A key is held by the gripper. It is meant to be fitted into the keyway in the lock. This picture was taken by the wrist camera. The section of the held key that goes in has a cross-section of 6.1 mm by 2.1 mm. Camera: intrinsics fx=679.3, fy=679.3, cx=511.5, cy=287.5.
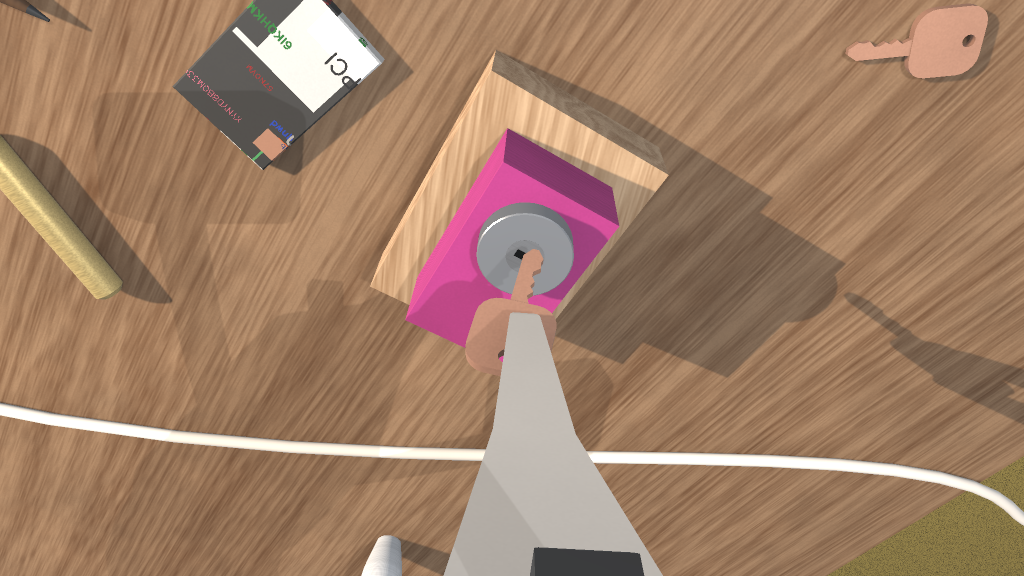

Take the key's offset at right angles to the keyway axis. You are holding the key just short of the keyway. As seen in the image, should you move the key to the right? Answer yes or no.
No
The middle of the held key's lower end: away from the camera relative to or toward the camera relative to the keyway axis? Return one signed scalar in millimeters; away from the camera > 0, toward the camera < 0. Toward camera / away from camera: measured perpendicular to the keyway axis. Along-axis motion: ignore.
-7.1
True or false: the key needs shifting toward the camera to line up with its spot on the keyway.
False
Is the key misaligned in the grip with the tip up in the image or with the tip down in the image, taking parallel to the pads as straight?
up
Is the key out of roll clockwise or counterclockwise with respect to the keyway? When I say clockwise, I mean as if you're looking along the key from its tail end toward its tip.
counterclockwise
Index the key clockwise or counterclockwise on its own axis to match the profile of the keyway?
clockwise
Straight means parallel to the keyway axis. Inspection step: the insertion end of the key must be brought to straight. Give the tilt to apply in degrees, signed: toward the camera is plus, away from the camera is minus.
-18°
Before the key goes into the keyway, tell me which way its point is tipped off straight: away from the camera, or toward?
Toward
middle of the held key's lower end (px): [535, 251]
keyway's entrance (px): [525, 257]
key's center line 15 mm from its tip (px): [524, 291]
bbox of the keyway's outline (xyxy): [513, 248, 536, 265]
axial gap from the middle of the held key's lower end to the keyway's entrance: 8.4 mm
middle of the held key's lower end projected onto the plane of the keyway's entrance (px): [536, 237]
